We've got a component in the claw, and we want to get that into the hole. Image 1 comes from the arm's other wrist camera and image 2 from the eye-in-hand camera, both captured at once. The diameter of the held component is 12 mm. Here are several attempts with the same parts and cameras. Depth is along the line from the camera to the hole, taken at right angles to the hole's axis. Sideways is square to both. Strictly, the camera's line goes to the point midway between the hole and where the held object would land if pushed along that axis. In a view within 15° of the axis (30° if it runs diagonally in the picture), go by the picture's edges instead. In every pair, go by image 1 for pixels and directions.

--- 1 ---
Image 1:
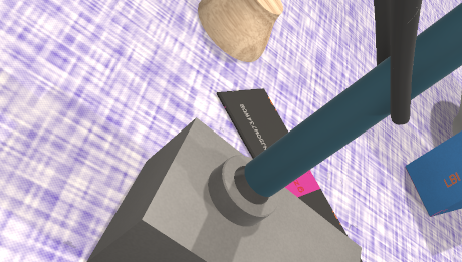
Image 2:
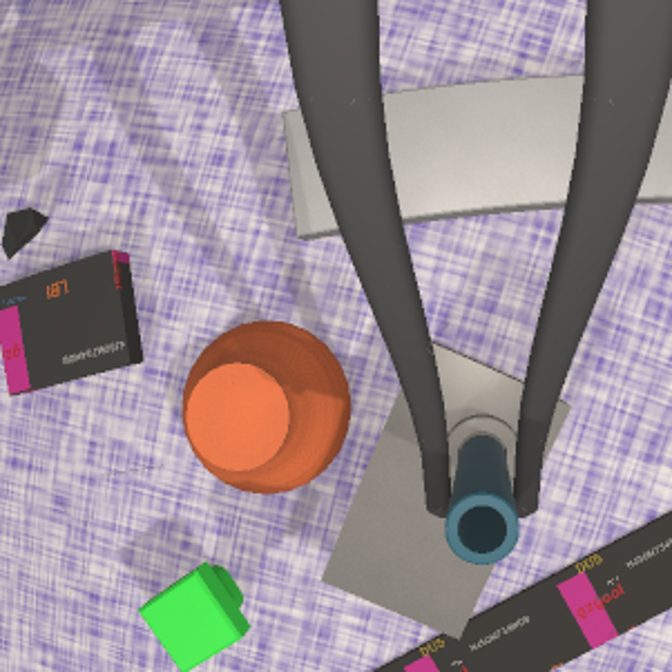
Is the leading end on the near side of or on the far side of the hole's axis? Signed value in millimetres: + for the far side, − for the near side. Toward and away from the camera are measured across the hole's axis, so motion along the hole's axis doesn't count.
0
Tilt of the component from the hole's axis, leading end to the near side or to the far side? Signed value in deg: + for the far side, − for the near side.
0.0

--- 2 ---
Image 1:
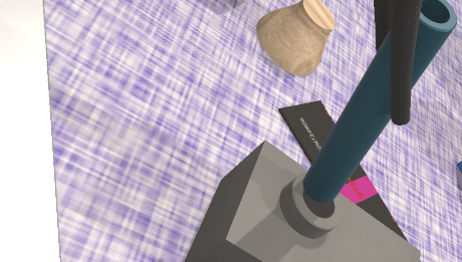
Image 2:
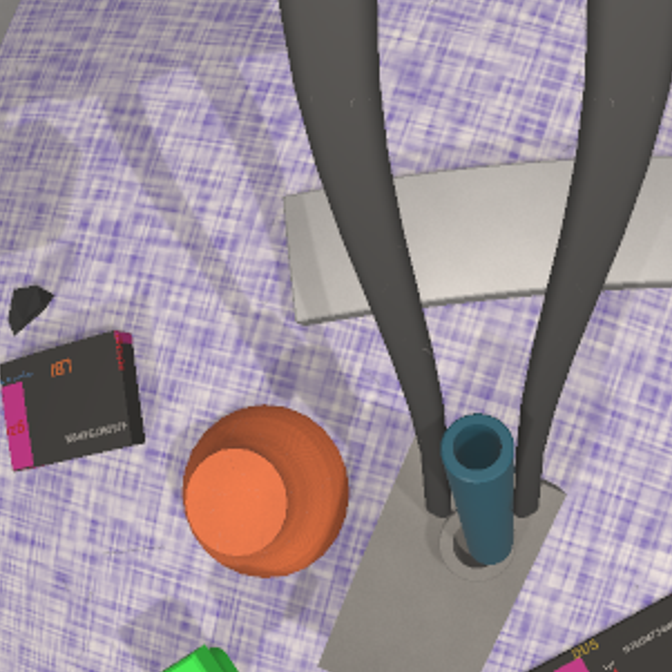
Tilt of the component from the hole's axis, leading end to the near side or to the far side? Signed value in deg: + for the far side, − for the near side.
+17.5

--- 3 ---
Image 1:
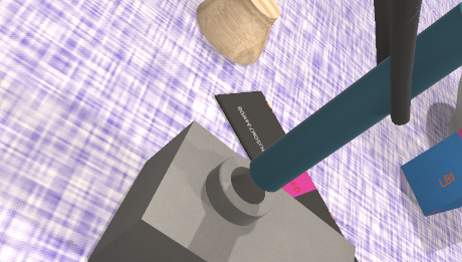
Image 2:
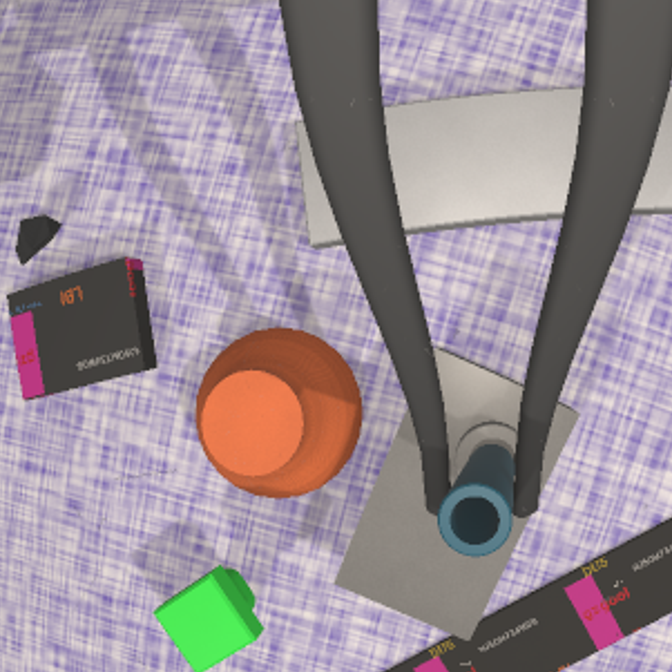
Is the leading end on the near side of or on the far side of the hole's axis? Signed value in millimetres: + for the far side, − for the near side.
0
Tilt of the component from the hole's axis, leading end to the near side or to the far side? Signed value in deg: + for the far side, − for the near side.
+3.8

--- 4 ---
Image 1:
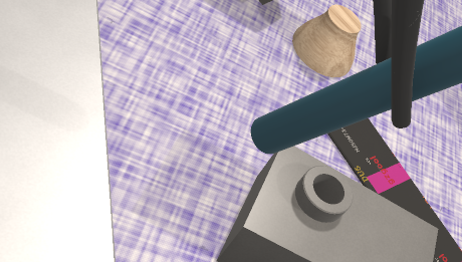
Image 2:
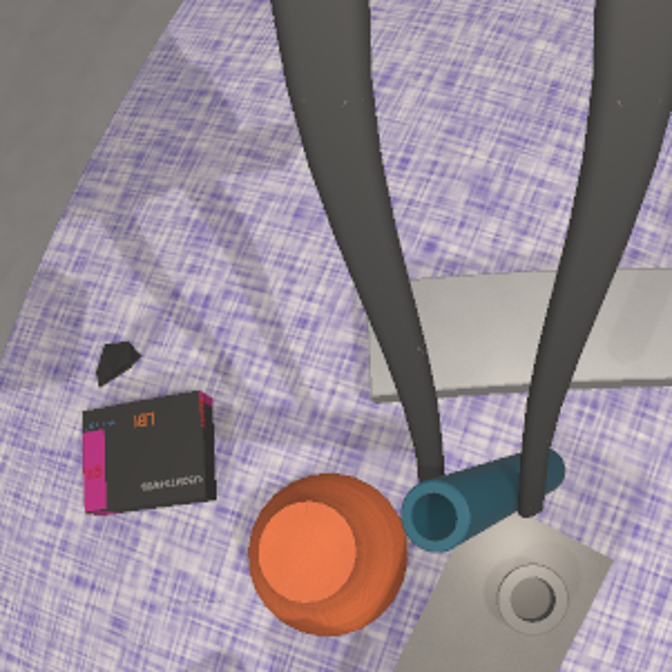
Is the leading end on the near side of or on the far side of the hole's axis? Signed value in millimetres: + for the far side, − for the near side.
-21
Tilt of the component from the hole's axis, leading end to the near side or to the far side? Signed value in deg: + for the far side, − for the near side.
+4.9

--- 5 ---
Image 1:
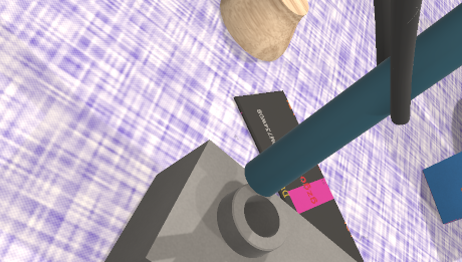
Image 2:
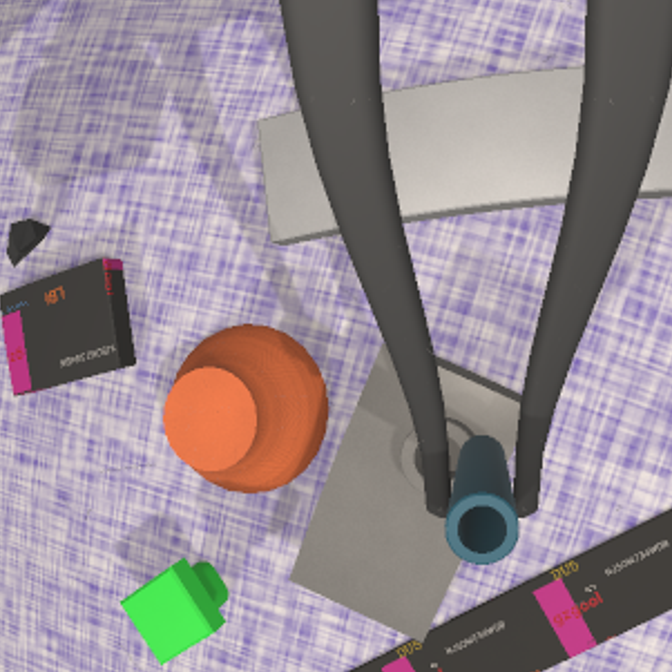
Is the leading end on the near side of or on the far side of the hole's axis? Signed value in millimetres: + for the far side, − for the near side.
+6
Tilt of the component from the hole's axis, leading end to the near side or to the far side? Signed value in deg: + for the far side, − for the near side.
-3.5
